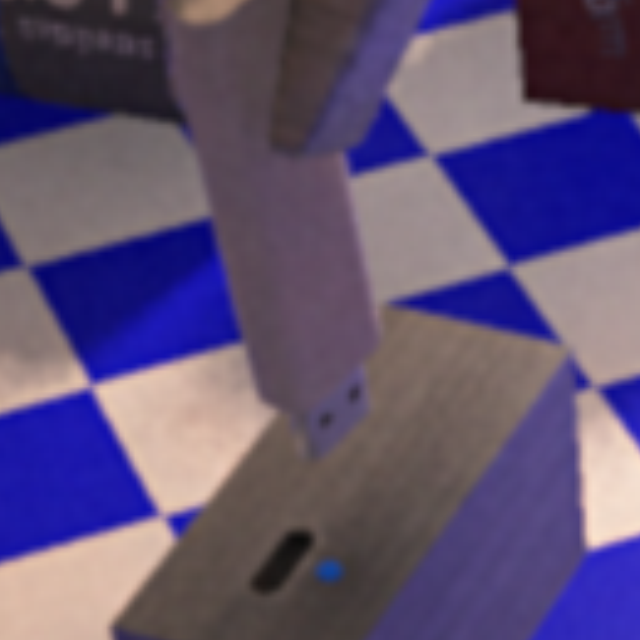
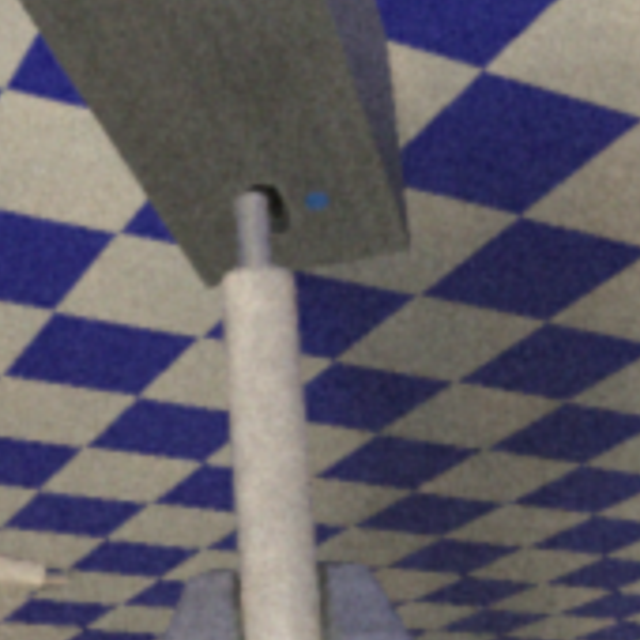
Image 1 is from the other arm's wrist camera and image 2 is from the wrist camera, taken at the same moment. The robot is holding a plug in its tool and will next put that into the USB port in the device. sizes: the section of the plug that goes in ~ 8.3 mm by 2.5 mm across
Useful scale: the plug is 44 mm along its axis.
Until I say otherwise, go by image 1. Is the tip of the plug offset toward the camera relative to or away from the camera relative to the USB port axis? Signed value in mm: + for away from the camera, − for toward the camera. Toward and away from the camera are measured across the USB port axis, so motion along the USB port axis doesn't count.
+8.1

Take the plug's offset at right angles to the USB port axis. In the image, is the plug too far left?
No

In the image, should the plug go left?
Yes

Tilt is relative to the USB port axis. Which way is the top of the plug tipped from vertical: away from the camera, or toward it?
toward

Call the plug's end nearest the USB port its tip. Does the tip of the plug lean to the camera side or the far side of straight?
It leans to the far side, by 4°.

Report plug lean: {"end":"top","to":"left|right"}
{"end":"top","to":"left"}

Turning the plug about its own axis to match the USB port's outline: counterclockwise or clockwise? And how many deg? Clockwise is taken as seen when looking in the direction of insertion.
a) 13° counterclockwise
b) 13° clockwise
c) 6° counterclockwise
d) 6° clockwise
a

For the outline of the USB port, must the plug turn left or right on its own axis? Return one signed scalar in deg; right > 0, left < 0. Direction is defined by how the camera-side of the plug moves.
+13
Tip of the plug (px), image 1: (335, 431)
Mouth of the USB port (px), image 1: (282, 561)
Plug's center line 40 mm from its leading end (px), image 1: (242, 29)
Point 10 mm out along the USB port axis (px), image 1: (267, 465)
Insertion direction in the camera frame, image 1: [0.01, 0.68, 0.73]
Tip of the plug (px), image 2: (251, 213)
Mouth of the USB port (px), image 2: (270, 208)
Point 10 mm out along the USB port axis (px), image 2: (277, 309)
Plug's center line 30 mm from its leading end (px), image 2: (279, 580)
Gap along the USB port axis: 6.3 mm
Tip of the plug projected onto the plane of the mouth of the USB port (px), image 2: (247, 147)
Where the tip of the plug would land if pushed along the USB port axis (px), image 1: (343, 491)

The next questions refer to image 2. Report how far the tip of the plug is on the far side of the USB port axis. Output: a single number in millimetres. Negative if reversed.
-9.8

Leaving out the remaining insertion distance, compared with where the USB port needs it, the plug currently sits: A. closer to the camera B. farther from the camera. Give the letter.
A
